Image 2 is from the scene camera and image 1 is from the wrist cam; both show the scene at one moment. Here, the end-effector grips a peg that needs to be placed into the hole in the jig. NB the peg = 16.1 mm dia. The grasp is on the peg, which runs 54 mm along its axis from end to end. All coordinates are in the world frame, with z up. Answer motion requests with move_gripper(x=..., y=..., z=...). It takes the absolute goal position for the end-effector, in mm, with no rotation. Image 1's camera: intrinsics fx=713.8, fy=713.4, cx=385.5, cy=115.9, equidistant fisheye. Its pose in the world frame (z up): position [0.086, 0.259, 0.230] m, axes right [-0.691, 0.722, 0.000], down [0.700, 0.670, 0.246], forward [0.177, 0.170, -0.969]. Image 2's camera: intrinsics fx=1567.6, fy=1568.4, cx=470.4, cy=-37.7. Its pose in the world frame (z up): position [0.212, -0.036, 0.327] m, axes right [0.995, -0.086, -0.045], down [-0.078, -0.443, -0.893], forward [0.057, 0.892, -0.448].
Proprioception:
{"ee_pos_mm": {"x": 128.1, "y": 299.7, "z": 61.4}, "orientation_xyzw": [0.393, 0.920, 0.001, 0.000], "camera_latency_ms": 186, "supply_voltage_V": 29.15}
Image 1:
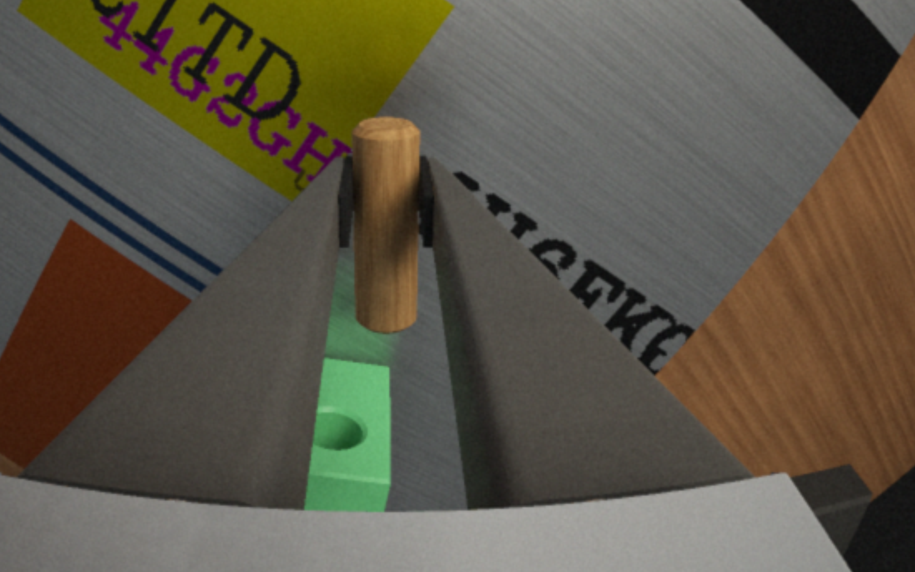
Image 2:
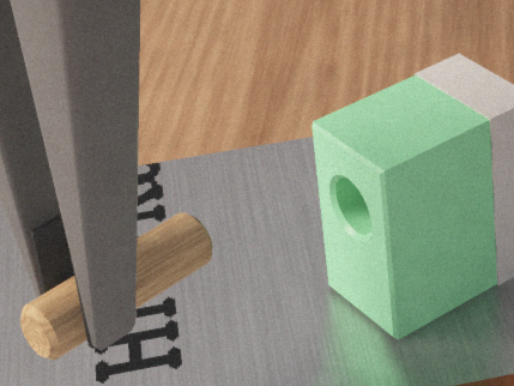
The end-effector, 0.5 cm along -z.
move_gripper(x=128.1, y=299.7, z=56.4)

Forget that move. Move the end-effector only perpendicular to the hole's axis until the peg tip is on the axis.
move_gripper(x=133.2, y=292.3, z=53.2)

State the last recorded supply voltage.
29.15 V
